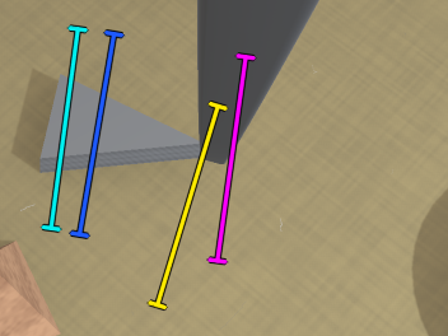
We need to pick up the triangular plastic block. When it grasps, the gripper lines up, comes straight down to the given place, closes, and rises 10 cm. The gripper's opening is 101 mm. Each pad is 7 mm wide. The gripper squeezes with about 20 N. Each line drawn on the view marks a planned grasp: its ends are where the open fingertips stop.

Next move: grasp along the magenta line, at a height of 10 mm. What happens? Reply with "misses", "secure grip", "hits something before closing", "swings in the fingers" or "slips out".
misses
